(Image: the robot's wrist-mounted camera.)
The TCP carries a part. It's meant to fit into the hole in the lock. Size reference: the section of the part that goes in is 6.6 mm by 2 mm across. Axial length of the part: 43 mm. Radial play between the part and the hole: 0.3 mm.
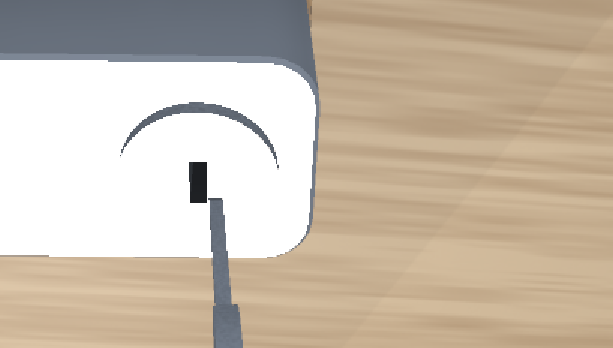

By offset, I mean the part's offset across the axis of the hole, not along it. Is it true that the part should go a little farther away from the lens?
No
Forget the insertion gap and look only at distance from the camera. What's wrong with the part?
Too far from the camera.
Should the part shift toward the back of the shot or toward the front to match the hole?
Toward the front
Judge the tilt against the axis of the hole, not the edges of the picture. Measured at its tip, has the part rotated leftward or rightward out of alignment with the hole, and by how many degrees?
Leftward, 5°
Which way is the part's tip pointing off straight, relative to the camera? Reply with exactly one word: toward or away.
toward
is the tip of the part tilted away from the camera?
no
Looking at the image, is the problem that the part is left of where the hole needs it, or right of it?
It's right of it.
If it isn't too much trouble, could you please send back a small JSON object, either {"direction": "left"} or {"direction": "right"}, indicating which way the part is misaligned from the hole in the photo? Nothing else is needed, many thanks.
{"direction": "right"}
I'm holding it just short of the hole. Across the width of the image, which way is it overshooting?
To the right.
